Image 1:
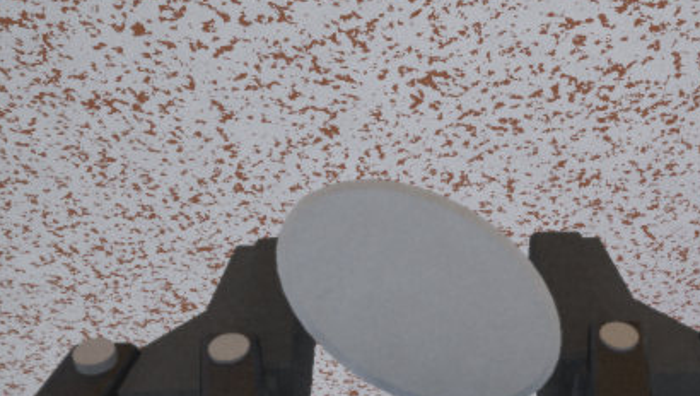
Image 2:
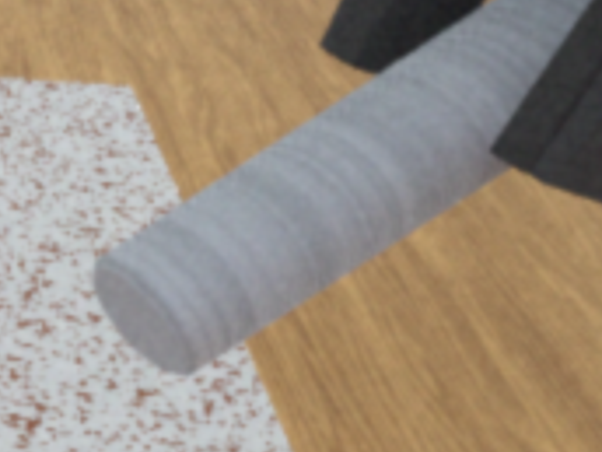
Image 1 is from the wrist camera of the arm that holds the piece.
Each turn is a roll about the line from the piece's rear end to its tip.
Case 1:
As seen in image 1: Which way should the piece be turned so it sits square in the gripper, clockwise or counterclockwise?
counterclockwise

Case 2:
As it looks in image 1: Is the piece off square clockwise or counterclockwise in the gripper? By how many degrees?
32° clockwise

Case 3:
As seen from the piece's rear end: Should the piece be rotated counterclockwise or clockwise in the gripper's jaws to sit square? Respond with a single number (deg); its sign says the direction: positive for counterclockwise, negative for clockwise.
32

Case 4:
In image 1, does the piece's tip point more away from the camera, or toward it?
away
